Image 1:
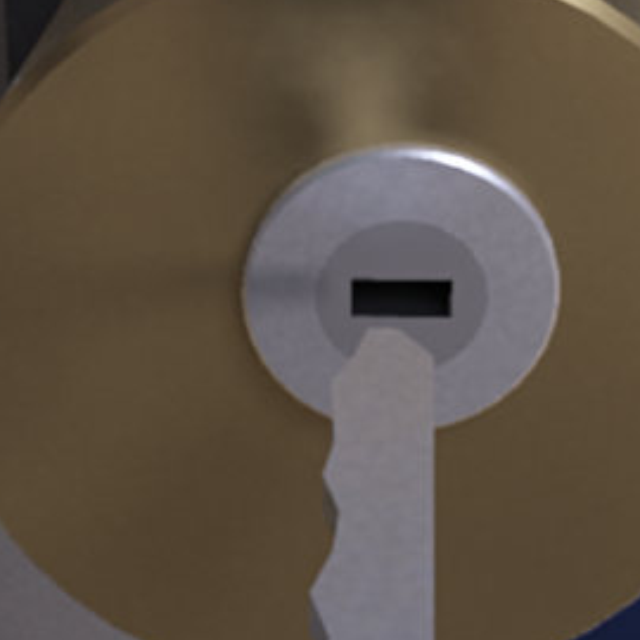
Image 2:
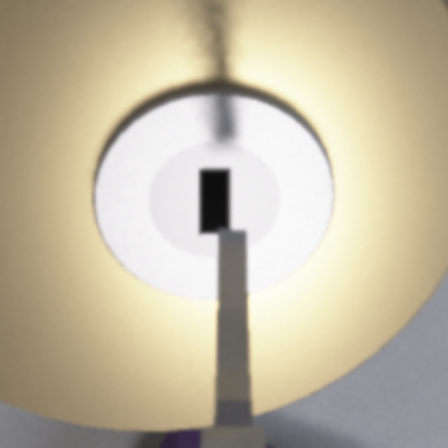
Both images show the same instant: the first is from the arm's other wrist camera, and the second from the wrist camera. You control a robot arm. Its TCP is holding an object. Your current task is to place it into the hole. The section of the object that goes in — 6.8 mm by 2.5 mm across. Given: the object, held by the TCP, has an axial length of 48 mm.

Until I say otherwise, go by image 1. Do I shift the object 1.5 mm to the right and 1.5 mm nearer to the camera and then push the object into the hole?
Not yet. That move goes the wrong way. Swing the object's tail end 3.4° to the right, pivoting on its leading end. Move the object 1.5 mm to the right and 1.5 mm further from the camera. Then slide it straight in.
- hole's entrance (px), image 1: (401, 298)
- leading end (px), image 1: (382, 344)
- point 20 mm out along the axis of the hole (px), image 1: (413, 469)
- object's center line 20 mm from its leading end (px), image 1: (370, 556)
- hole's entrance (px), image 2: (214, 201)
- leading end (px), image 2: (232, 239)
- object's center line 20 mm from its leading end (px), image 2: (233, 394)
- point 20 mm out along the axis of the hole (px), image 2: (219, 343)
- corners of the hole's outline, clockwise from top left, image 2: (197, 167), (231, 167), (231, 234), (198, 234)
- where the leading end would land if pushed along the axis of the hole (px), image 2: (229, 186)
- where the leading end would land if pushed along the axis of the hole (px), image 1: (380, 280)

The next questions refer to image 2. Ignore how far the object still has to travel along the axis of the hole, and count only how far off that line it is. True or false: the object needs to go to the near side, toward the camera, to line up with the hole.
False
